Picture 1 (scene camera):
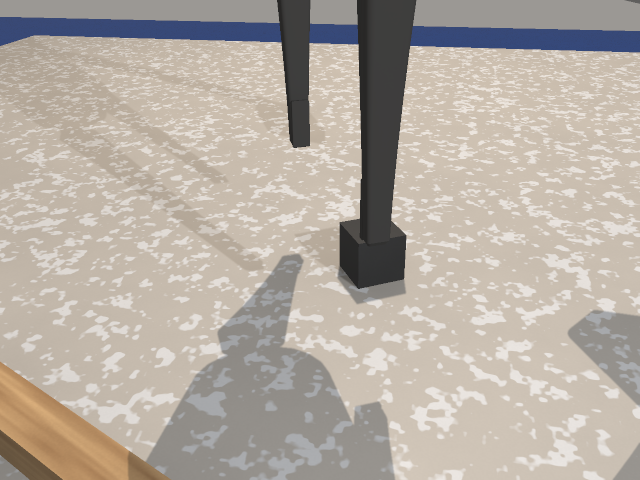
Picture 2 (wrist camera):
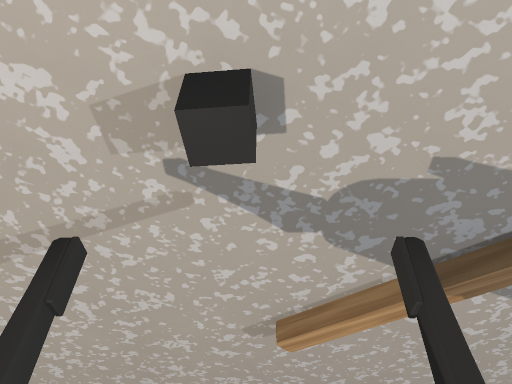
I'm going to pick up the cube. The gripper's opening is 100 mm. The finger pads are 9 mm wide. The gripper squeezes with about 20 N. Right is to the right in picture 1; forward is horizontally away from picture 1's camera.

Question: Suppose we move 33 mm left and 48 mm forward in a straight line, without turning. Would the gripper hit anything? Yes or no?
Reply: No
